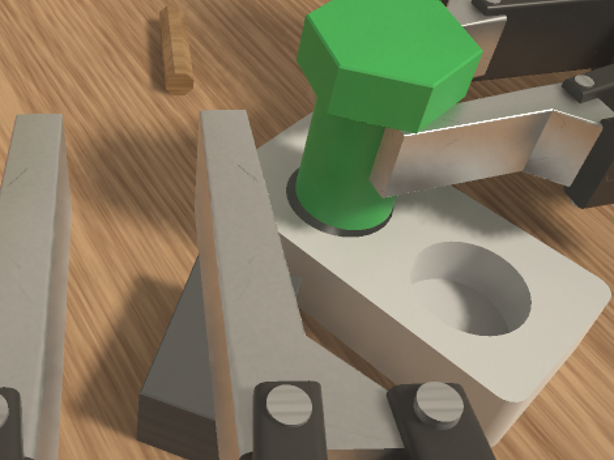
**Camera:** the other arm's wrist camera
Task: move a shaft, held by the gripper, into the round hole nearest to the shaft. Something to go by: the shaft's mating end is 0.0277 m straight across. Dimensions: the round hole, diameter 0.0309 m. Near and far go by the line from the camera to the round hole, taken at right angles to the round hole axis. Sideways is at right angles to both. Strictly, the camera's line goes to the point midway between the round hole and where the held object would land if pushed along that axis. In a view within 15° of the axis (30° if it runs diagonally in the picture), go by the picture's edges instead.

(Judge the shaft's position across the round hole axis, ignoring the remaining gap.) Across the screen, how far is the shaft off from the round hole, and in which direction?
1.0 mm to the right
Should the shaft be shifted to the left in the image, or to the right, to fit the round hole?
It should be shifted to the left.
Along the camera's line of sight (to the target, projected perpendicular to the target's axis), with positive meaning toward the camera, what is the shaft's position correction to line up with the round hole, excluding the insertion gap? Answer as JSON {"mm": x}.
{"mm": -1.1}
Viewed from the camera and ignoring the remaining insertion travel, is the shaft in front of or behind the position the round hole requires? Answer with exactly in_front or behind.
in_front
